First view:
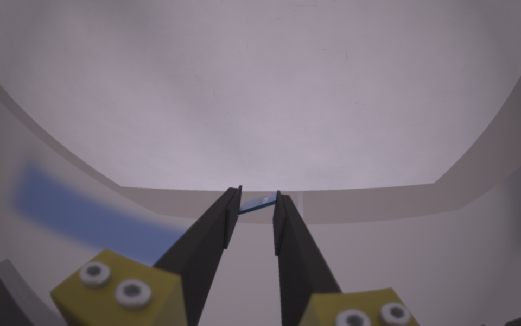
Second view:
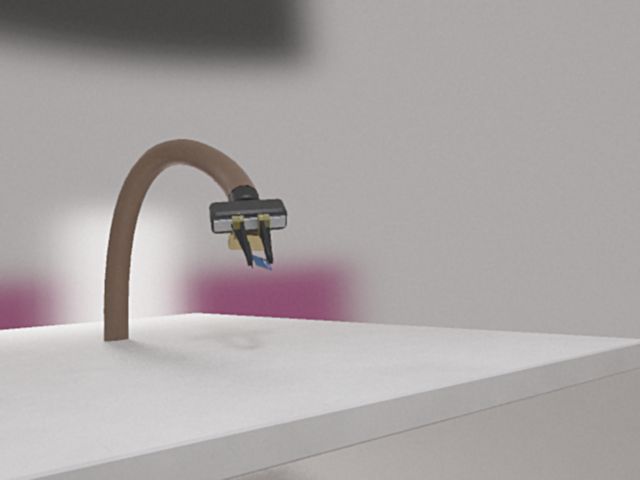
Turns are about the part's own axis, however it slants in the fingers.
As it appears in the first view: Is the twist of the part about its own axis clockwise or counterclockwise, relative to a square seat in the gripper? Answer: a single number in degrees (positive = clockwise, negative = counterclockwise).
-26
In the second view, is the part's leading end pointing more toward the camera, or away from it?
toward
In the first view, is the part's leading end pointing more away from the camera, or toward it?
away
